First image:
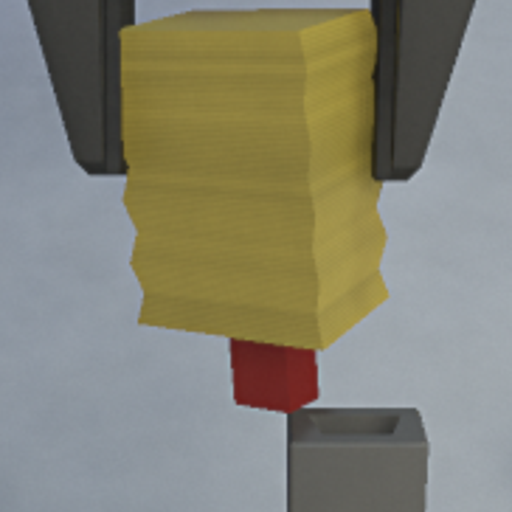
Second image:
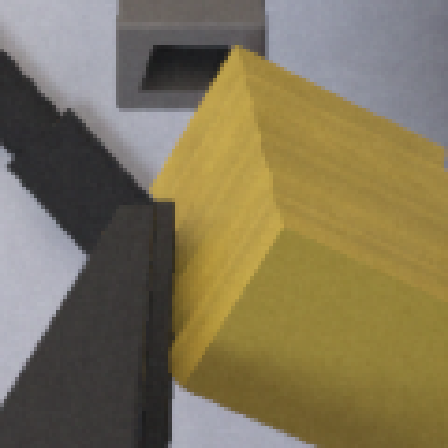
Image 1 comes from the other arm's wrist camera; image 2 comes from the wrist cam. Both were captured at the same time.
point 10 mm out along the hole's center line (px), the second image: (190, 115)
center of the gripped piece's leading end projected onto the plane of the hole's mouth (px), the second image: (283, 116)
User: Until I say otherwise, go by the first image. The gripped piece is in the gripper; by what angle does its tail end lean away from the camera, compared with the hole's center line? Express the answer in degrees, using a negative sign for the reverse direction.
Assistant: -1
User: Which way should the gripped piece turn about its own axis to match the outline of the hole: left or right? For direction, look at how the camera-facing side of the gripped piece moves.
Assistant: right
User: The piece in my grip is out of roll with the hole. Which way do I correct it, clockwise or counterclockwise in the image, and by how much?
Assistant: Counterclockwise, by 29°.
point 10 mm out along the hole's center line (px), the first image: (358, 335)
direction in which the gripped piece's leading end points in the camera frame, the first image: [0.07, 0.93, 0.37]
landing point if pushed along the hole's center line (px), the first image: (271, 405)
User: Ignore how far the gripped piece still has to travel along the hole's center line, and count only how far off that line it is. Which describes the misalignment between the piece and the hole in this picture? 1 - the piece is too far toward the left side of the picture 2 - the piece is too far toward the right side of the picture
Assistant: 1
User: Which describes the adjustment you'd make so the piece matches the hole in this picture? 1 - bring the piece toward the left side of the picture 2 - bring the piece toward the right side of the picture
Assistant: 2
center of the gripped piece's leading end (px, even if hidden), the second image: (283, 118)
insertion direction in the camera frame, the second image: [-0.02, -0.33, 0.95]
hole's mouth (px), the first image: (356, 424)
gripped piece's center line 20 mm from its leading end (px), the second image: (313, 221)
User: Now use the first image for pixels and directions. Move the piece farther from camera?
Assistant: No
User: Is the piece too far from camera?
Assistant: Yes
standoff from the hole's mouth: 0.4 mm
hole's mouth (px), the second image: (191, 68)
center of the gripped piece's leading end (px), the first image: (271, 401)
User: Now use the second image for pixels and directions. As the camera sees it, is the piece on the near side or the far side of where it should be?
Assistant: the far side
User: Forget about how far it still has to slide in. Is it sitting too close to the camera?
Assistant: No
